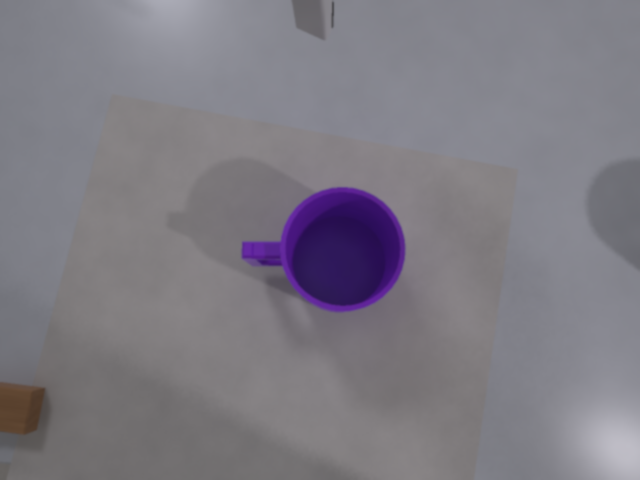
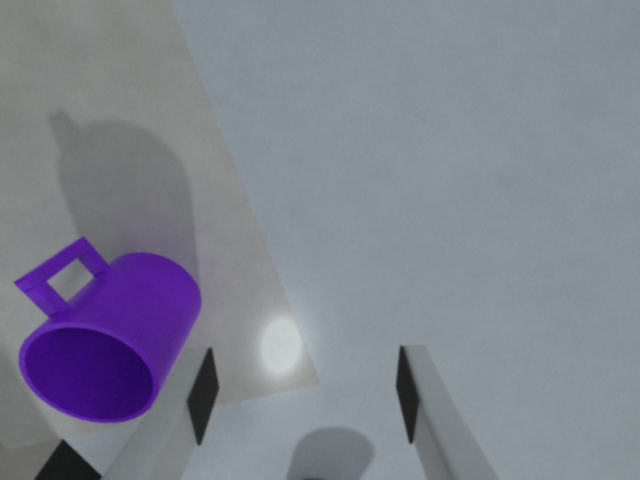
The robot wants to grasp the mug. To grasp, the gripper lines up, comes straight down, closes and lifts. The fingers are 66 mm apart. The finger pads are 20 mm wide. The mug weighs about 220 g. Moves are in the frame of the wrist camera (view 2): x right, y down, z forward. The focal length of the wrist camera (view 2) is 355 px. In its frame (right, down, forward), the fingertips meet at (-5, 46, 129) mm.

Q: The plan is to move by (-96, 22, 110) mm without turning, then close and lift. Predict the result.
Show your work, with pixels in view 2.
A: Open fingertips: (121, 341) and (218, 340)
Their height above the table: 59 mm
Way in: clear.
The fingers overlap it by 27 mm from their tips.
Width at the pads: 5 mm
Once gripped, the pads press on it about 10° from head-on.
Weight: about 220 g
Center of mass: (124, 318), 42 mm horizontally from the middle of where it's gripped
The pads can hold that.
Answer: It's held firmly, and lifts cleanly.

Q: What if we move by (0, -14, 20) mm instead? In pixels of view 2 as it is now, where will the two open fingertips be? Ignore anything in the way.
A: (230, 318) and (386, 316)

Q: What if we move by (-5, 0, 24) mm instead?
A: (221, 347) and (373, 346)
